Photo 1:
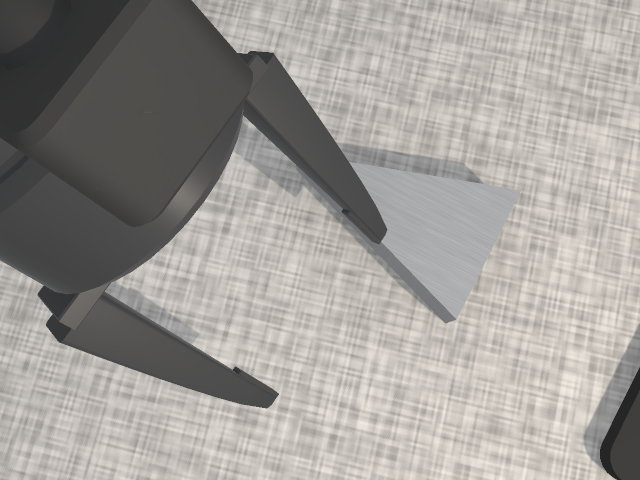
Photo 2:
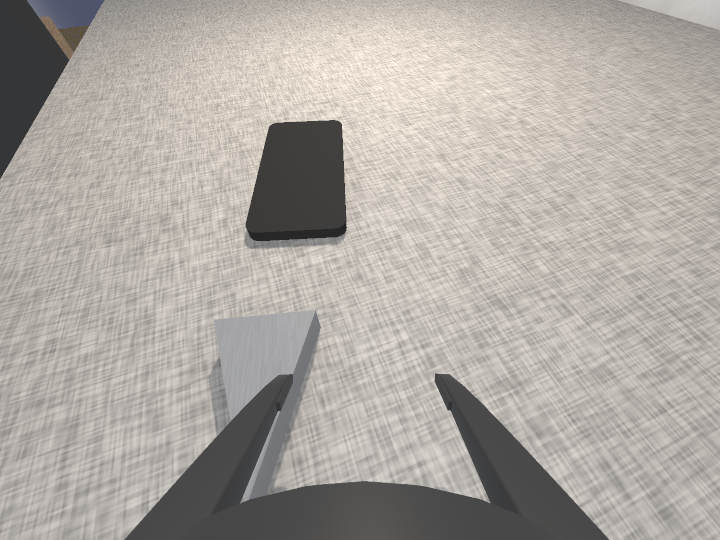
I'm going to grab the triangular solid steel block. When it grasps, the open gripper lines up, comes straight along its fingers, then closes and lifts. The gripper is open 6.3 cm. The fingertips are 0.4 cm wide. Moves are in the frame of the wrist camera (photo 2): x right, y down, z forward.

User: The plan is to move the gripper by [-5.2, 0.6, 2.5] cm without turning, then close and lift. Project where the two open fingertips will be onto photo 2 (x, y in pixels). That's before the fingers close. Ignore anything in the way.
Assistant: [205, 372] and [323, 372]

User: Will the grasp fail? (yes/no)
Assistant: no

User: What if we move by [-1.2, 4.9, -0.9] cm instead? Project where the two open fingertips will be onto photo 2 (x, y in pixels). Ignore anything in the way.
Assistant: [259, 505] and [412, 505]
